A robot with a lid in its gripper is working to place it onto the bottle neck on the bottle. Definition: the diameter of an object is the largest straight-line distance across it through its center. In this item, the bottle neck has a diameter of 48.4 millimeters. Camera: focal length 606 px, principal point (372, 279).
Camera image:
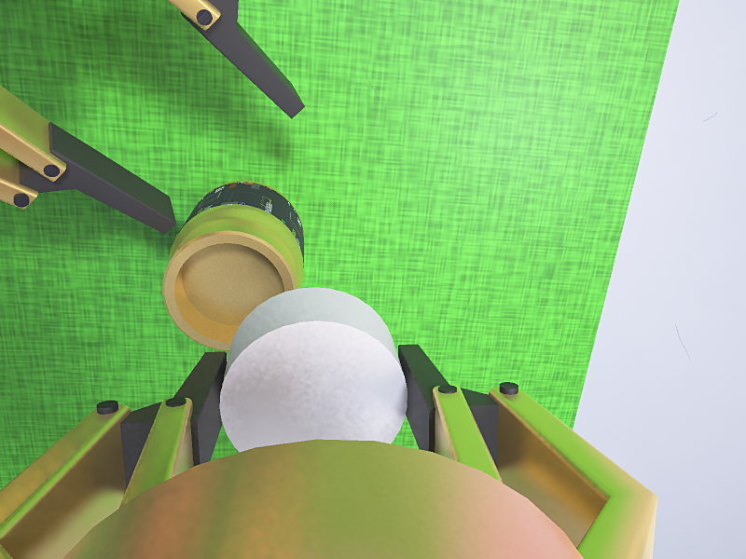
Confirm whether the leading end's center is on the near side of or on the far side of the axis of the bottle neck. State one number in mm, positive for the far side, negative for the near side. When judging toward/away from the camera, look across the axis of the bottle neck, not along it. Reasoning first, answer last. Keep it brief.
Leading end at (313, 363), bottle neck at (230, 294)
Gap along the axis ≈ 37.7 mm
Pushed straight on, it lands at (312, 313)
Its miss has a component of 9.5 px to the far side
Scale that way ≈ 2.45 px/mm
Offset = 9.5 / 2.45 = 3.9 mm
So: +3.9
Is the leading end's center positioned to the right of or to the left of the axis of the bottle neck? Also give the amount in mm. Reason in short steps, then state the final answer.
Leading end at (313, 363), bottle neck at (230, 294)
Gap along the axis ≈ 37.7 mm
Pushed straight on, it lands at (312, 313)
Its miss has a component of 83.5 px right
Scale that way ≈ 2.73 px/mm
Offset = 83.5 / 2.73 = 30.6 mm
So: Right, 30.6 mm
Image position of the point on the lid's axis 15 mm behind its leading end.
(314, 388)
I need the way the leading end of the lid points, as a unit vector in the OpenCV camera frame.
[-0.12, -0.37, 0.92]
